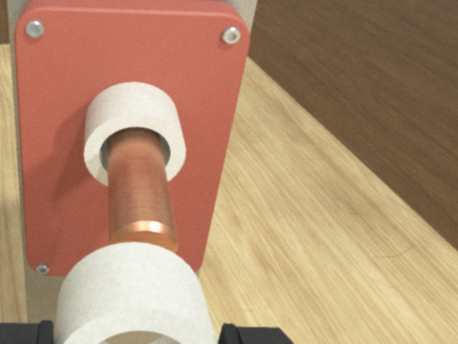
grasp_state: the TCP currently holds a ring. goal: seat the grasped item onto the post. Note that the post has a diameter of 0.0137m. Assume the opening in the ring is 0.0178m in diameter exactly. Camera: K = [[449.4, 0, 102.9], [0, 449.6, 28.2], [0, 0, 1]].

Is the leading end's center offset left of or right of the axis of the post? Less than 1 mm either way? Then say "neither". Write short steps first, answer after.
Leading end at [130, 304], post at [144, 250]
Gap along the axis ≈ 10.8 mm
Pushed straight on, it lands at [127, 249]
Its miss has a component of 17.0 px left
Scale that way ≈ 5.12 px/mm
Offset = 17.0 / 5.12 = 3.3 mm
=> left
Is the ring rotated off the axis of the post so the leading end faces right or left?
left
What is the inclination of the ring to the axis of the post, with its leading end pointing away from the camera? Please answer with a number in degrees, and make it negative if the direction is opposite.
15
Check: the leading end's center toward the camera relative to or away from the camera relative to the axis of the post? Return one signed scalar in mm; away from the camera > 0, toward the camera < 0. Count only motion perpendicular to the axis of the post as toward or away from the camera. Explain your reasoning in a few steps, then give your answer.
Leading end at [130, 304], post at [144, 250]
Gap along the axis ≈ 10.8 mm
Pushed straight on, it lands at [127, 249]
Its miss has a component of 2.4 px toward the camera
Scale that way ≈ 3.41 px/mm
Offset = 2.4 / 3.41 = 0.7 mm
=> -0.7
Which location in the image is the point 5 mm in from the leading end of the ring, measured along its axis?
[132, 329]
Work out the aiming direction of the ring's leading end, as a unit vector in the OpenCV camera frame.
[-0.02, -0.21, 0.98]
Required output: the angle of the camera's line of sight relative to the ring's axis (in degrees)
44
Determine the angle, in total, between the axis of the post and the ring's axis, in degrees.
15
